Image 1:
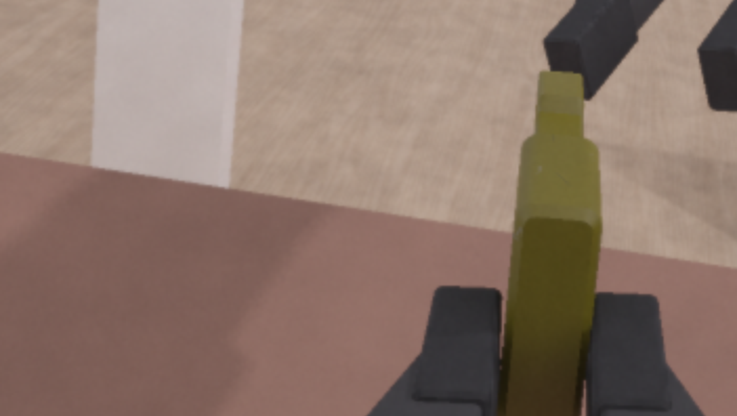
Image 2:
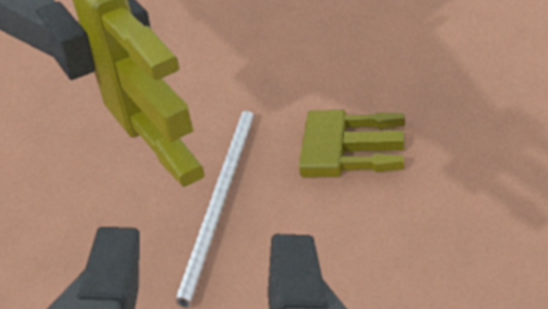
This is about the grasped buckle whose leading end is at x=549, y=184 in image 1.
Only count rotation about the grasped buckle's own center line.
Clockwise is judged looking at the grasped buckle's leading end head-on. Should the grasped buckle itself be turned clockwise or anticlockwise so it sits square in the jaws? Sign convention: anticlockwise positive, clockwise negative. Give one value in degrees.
-3
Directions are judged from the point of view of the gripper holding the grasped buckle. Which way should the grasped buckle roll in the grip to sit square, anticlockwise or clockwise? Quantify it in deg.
3 deg anticlockwise
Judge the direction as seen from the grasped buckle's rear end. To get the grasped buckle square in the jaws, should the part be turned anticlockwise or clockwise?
anticlockwise
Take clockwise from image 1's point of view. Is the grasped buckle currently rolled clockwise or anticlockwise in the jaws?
clockwise
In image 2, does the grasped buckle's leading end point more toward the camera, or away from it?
toward
